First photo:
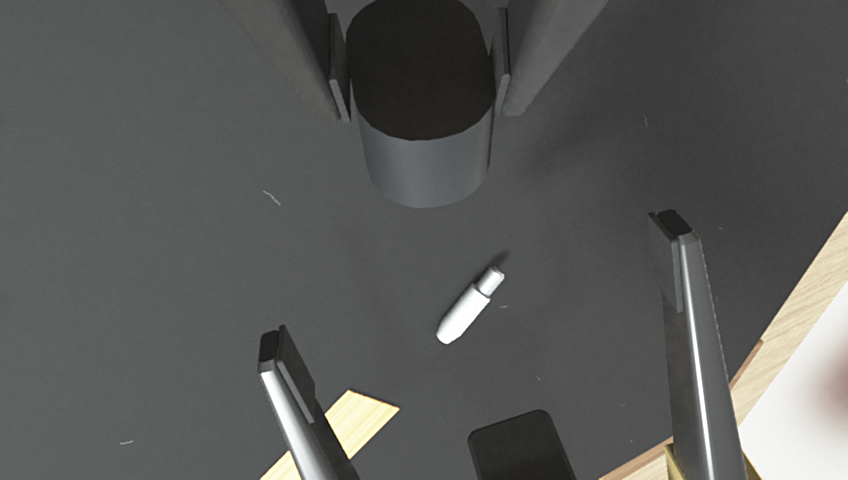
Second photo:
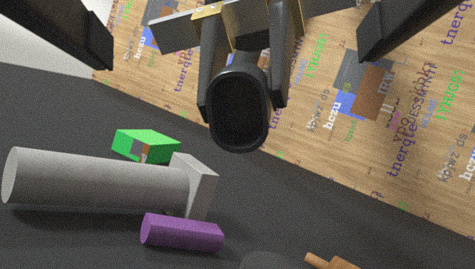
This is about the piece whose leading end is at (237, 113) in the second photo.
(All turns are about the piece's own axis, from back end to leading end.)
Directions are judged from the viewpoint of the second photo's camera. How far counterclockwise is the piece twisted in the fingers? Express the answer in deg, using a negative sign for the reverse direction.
-8.4

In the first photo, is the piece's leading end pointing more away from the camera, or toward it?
Away

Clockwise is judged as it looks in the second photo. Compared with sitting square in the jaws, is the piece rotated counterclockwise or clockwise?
Clockwise
